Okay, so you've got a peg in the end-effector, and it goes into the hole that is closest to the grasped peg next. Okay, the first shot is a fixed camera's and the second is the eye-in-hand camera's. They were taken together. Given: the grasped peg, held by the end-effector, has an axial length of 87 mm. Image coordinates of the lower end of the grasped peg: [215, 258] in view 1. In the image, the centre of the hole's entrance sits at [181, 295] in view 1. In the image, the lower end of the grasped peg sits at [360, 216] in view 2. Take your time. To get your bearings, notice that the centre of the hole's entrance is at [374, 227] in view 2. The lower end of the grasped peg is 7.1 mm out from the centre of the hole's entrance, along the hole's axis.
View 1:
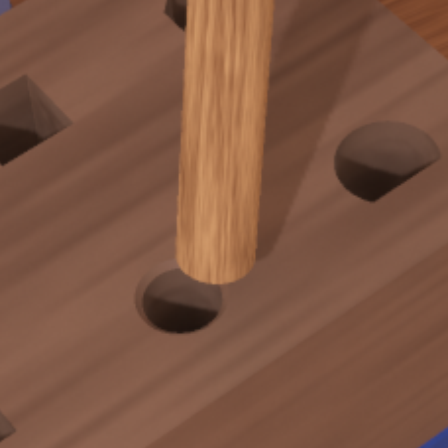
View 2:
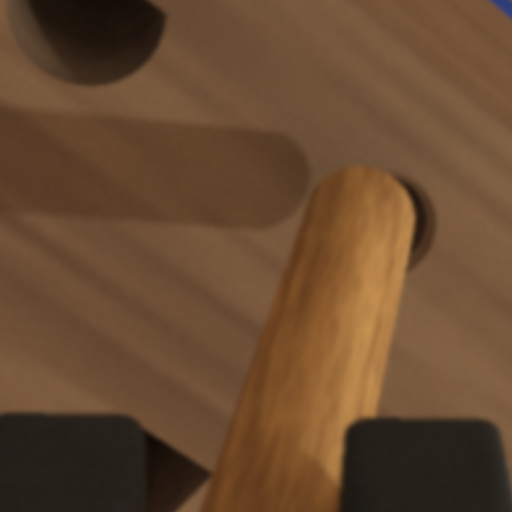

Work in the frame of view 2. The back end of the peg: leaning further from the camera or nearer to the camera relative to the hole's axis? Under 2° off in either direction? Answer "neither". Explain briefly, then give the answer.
Tip at [360, 216]
50 mm back along its center line: [292, 463]
If it were straight, that would be at [393, 507]
The difference has a component of 49.9 px nearer to the camera
At about 10.37 px/mm, that's 49.9 / 10.37 = 4.8 mm
Its back end leans asin(4.8 / 50) = 6° that way, so its tip points further from the camera
Answer: Nearer
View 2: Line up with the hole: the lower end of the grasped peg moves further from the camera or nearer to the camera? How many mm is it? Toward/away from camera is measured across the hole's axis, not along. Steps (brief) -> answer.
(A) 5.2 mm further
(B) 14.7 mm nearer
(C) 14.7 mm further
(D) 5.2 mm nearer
View 2: tip at [360, 216], hole at [374, 227]
View 1: tip at [215, 258], hole at [181, 295]
Let g be the gap along the axis, d the offset away from view 2's camera, and s the offset to the right in view 2
s ≈ -1.3 mm
In view 2 it looks -1.3 mm out along the axis: 0.46 g + 0.89 d + 0.01 s = -1.3
In view 1 it looks 4.5 mm out along the axis: 0.6 g + 0.16 d - 0.78 s = 4.5
Solving: g = 7.2 mm, d = -5.2 mm
Answer: A
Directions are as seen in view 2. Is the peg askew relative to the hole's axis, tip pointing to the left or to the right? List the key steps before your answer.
Tip at [360, 216]
50 mm back along its center line: [292, 463]
If it were straight, that would be at [393, 507]
The difference has a component of 93.9 px to the left
At about 12.84 px/mm, that's 93.9 / 12.84 = 7.3 mm
Its back end leans asin(7.3 / 50) = 8° that way, so its tip points to the right
Answer: Right
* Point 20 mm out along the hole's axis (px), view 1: [170, 206]
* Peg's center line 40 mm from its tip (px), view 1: [228, 35]
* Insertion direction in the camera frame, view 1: [0.07, 0.71, 0.70]
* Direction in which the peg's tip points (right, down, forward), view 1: [-0.04, 0.80, 0.60]
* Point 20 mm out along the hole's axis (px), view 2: [386, 321]
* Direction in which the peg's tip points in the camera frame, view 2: [0.17, -0.56, 0.81]
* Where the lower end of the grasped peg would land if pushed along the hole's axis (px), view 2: [356, 185]
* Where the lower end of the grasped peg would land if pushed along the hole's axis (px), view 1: [218, 289]
